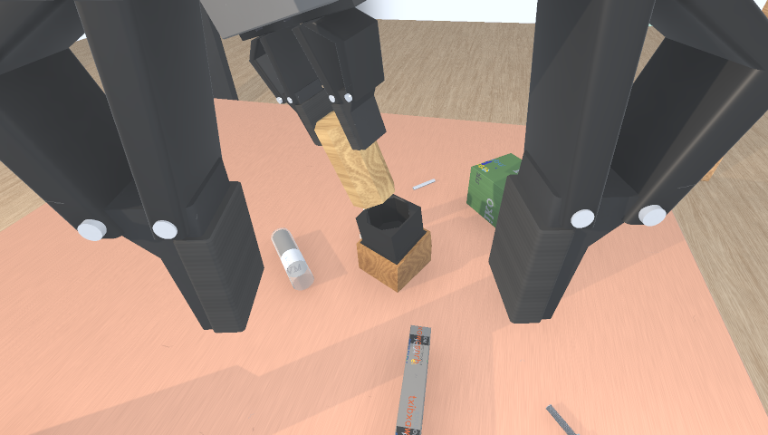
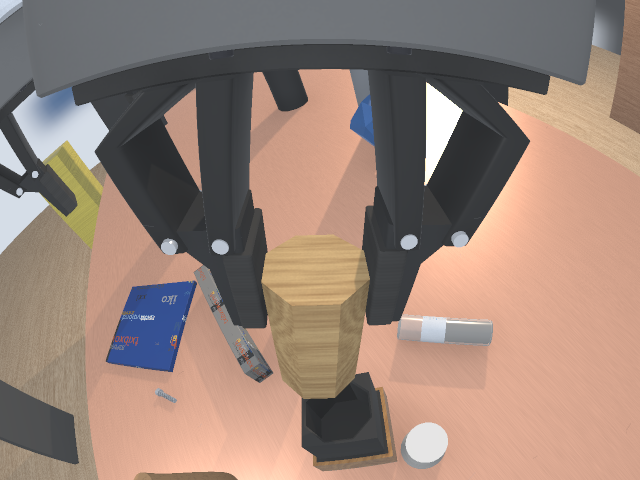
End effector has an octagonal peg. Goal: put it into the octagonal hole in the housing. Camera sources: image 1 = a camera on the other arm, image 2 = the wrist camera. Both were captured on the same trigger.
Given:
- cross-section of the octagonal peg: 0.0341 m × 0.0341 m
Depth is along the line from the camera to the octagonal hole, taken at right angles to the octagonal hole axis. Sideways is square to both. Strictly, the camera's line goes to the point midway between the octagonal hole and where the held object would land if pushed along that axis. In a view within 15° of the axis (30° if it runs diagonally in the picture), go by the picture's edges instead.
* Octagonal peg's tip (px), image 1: (373, 193)
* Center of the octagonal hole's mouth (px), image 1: (388, 212)
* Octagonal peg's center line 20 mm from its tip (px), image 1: (364, 172)
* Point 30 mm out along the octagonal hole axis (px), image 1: (382, 186)
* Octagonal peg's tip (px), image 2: (318, 366)
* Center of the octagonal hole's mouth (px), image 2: (336, 409)
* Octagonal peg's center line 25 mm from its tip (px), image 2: (317, 338)
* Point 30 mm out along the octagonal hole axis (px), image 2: (320, 388)
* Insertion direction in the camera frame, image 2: [0.28, 0.76, 0.59]
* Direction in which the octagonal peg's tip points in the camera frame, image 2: [0.01, 0.80, 0.60]
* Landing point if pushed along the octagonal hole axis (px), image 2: (334, 392)
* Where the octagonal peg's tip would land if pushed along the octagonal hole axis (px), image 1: (380, 220)

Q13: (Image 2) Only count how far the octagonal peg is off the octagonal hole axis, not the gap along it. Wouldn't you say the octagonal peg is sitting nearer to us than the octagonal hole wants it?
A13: No

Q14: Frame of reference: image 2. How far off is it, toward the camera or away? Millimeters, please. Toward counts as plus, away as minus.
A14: -10 mm

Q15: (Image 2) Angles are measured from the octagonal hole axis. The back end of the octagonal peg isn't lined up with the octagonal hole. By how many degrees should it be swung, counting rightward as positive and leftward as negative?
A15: -14.1°

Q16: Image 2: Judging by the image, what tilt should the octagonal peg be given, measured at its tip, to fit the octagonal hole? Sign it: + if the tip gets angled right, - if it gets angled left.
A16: 14.1°

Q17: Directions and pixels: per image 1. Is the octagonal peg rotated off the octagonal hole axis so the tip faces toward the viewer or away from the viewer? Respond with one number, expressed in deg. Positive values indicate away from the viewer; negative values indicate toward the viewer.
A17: -12.1
